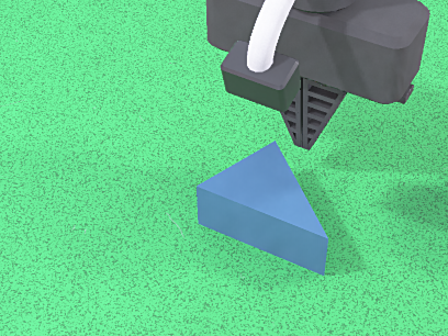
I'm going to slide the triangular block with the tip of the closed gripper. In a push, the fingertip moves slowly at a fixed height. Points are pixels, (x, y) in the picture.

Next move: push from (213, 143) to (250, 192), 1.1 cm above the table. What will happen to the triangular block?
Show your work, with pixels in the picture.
In the picture, it goes mostly down.
The center of mass is at (265, 205). Projected to the push's height, it's at (264, 212).
The push's line passes through the center of mass.
Pushing down, through the center of mass, slides it with almost no turn.
Answer: It slides along with almost no turn.
